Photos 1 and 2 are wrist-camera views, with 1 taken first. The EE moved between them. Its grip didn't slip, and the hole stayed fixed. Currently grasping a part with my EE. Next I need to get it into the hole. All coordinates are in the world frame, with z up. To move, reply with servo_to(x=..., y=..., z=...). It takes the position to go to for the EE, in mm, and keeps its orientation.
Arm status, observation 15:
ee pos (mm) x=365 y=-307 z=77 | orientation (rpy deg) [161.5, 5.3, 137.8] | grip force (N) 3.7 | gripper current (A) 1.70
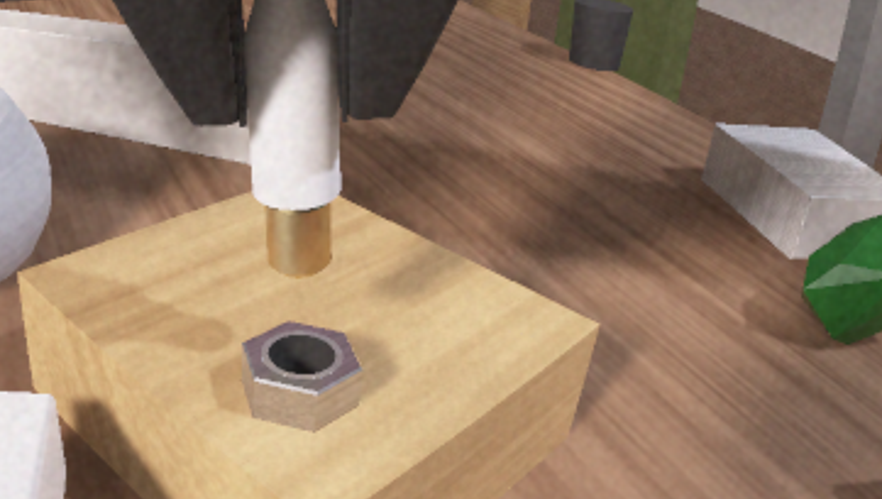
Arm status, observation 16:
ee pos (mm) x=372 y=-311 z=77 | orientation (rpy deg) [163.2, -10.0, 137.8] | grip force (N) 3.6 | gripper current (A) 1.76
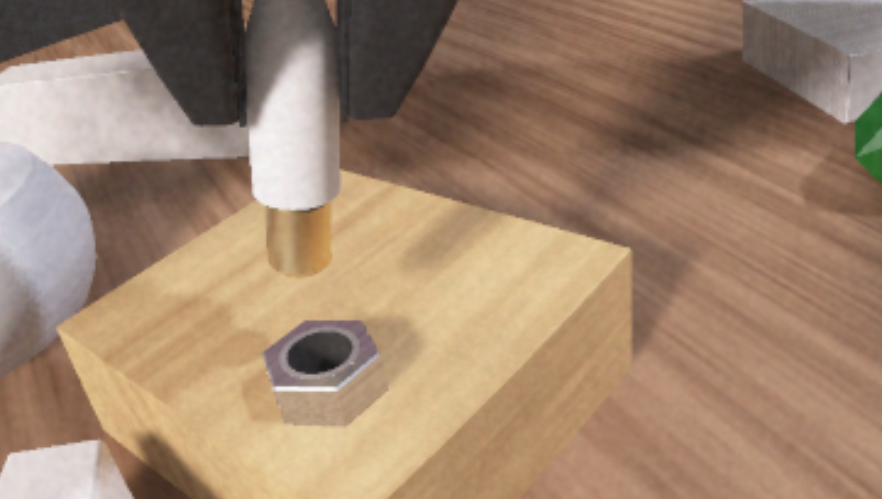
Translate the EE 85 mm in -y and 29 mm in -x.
servo_to(x=343, y=-396, z=77)
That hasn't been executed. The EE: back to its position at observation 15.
servo_to(x=365, y=-307, z=77)
